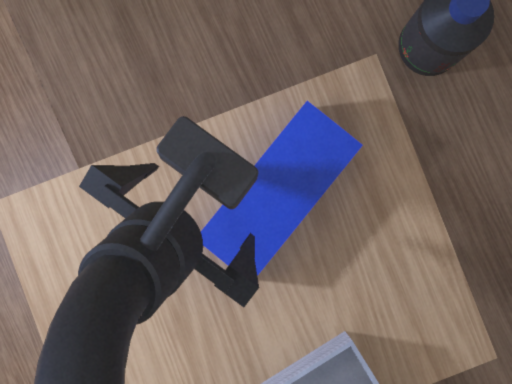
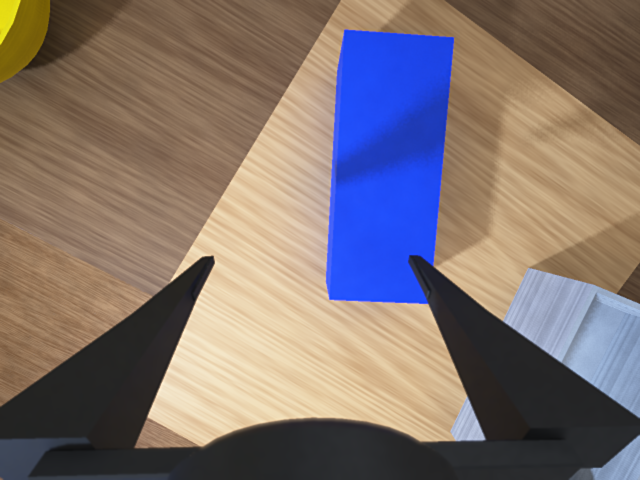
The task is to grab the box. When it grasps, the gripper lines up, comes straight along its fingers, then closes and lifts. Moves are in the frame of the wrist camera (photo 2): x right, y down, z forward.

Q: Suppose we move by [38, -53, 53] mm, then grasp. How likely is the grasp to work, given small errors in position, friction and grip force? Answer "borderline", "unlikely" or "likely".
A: likely

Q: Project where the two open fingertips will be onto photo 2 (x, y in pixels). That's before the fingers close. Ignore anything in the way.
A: [295, 180] and [438, 180]
